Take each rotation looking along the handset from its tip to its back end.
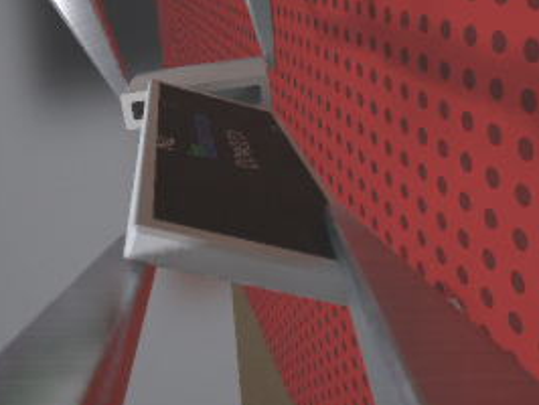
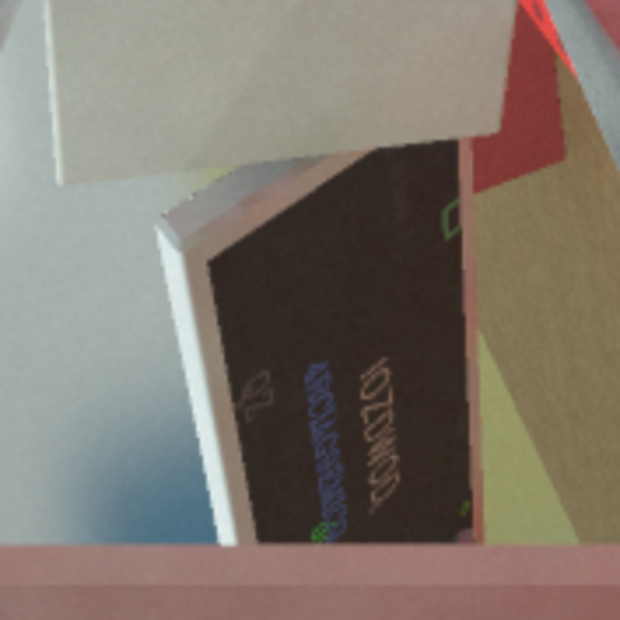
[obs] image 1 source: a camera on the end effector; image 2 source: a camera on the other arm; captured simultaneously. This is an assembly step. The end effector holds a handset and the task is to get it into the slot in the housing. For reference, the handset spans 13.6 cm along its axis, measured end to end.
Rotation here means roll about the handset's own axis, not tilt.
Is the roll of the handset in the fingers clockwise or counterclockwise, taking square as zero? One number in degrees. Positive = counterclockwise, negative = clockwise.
18
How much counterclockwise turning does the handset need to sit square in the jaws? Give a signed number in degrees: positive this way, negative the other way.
-18
